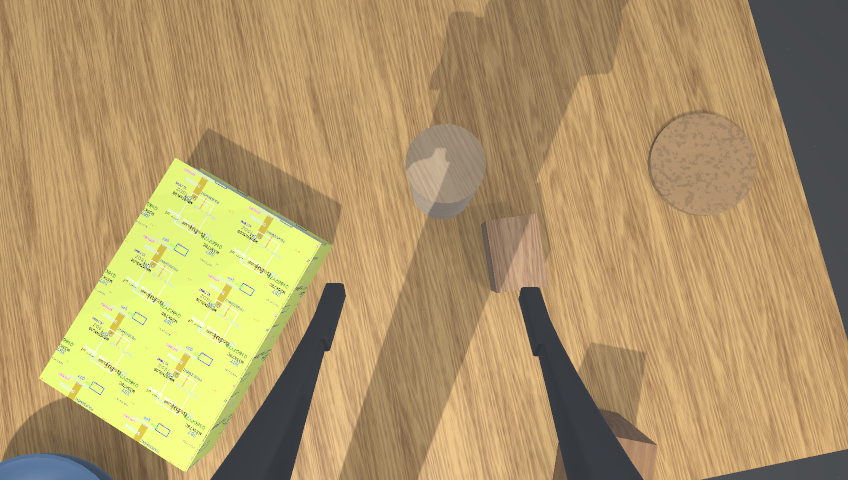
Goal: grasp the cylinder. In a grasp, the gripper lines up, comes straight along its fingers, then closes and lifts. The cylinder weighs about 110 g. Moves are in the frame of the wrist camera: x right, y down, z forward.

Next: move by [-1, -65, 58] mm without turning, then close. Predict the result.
The fingers miss it, and close on air.
